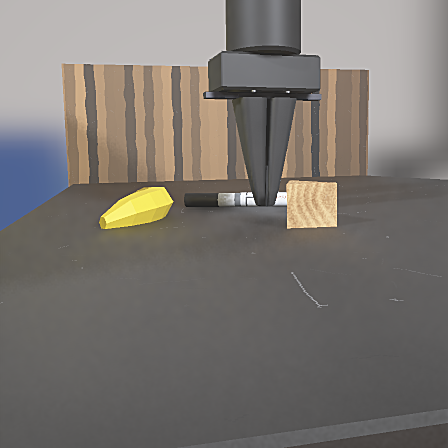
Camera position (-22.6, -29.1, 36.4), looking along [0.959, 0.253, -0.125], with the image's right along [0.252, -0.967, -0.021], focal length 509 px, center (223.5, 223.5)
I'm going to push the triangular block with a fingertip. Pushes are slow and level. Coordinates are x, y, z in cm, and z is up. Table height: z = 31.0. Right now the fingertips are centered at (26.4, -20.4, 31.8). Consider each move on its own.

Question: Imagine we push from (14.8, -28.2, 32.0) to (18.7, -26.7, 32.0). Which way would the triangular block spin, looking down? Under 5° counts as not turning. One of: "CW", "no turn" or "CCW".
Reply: CCW

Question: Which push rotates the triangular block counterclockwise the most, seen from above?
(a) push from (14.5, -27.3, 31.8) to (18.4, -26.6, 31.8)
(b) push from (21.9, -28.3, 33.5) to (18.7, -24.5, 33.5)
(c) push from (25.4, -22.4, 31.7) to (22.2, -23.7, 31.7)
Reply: (a)

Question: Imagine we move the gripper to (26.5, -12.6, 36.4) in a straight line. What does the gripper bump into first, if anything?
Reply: Nothing

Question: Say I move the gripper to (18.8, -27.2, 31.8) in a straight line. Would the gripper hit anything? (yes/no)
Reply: yes
